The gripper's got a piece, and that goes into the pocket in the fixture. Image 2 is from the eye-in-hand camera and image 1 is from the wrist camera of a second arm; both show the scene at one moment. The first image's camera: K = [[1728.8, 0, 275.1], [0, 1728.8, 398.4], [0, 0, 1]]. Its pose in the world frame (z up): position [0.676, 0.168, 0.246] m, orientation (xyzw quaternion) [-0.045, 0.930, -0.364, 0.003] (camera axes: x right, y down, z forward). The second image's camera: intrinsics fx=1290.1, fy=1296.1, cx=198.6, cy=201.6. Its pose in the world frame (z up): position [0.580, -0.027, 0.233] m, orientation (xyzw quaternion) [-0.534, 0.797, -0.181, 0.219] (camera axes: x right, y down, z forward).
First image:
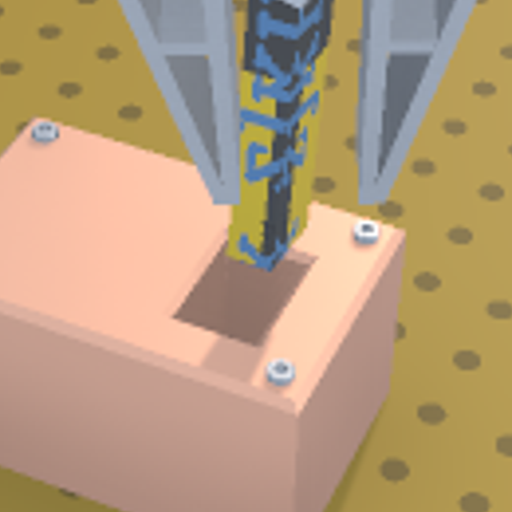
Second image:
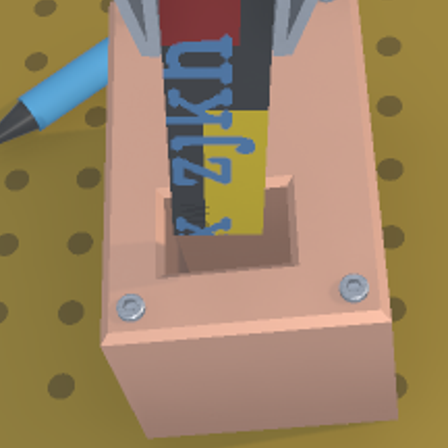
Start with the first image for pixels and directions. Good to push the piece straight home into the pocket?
No. Swing the piece's rear end 3° left and 7° towards the camera, pivoting on its tip. Move the piece 4.2 mm left. Then push it straight in.

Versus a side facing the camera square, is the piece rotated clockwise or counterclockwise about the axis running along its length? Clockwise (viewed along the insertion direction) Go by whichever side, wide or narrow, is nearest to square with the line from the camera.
Clockwise
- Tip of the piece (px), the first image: [267, 246]
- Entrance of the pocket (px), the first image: [240, 285]
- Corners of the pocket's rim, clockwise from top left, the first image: [226, 233], [307, 259], [255, 340], [171, 312]
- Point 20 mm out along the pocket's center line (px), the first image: [242, 193]
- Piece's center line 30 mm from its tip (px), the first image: [283, 83]
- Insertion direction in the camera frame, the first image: [-0.03, 0.68, 0.73]
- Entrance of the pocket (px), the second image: [225, 225]
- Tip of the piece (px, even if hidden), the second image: [217, 216]
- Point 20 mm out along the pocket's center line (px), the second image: [207, 161]
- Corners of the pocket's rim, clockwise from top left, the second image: [162, 194], [285, 182], [290, 259], [163, 270]
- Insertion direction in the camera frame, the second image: [0.16, 0.52, 0.84]
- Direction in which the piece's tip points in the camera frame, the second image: [0.02, 0.53, 0.85]
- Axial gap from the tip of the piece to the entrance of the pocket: 10.4 mm
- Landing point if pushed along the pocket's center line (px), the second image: [226, 248]
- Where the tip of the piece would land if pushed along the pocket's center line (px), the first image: [265, 292]

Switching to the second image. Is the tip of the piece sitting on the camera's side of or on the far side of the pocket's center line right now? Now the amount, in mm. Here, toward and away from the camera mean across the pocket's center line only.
Camera's side, 4.4 mm
